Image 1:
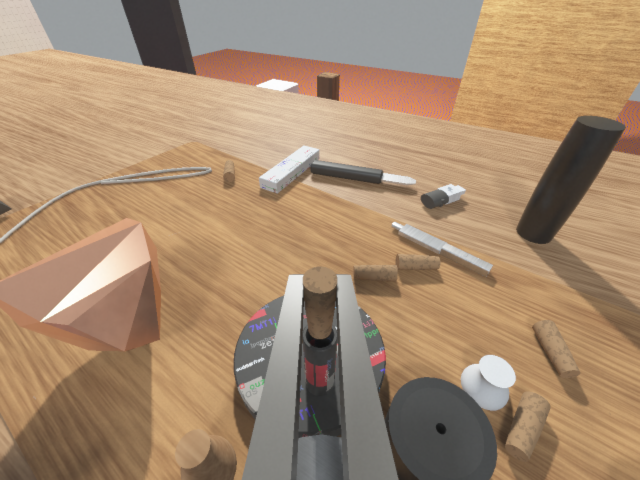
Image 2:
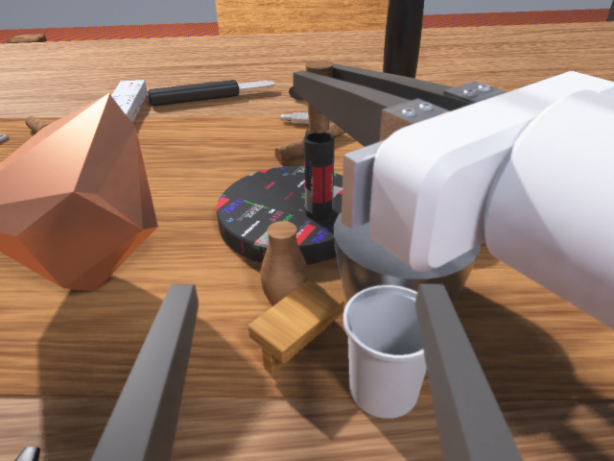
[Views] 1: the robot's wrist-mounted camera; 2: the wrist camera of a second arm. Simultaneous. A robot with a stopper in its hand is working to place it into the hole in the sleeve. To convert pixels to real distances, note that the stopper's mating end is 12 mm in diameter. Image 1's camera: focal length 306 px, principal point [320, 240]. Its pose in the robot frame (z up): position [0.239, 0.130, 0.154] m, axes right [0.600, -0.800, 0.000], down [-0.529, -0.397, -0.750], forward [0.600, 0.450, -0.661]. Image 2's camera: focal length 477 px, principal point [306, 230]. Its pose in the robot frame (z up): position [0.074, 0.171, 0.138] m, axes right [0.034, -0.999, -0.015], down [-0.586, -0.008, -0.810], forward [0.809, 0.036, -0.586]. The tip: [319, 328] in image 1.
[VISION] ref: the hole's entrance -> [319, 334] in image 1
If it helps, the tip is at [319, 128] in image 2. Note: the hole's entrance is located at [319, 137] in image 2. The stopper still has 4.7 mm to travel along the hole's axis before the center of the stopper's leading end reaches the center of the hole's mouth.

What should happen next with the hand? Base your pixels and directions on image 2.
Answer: It's lined up and straight, so guide it straight in.
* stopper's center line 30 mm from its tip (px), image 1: [319, 282]
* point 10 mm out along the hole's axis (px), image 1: [319, 321]
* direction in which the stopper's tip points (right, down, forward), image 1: [0.00, 0.75, 0.66]
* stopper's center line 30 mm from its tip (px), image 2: [319, 68]
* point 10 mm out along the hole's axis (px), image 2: [319, 118]
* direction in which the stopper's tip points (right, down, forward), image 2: [0.01, 0.81, 0.59]
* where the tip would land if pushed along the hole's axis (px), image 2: [319, 137]
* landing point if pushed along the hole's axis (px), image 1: [319, 334]
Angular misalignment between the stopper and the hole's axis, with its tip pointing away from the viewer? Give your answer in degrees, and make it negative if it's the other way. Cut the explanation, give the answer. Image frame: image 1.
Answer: 0
